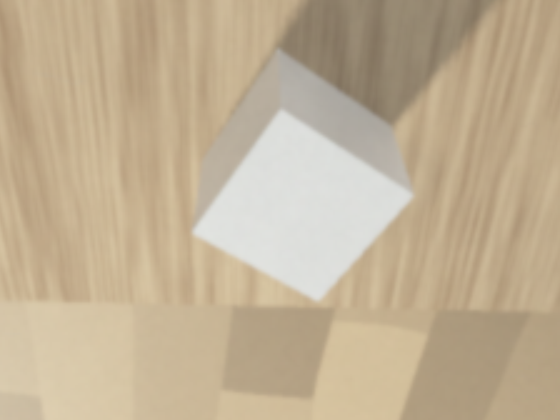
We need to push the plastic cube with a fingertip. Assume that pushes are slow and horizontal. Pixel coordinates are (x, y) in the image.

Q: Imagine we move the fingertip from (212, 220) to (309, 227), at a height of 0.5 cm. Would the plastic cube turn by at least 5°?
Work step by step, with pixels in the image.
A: In the image, it goes mostly right.
The center of mass is at (298, 176). Projected to the push's height, it's at (296, 151).
The push's line passes below the center of mass.
Pushing right, below the center of mass, turns it counterclockwise.
Answer: Yes.
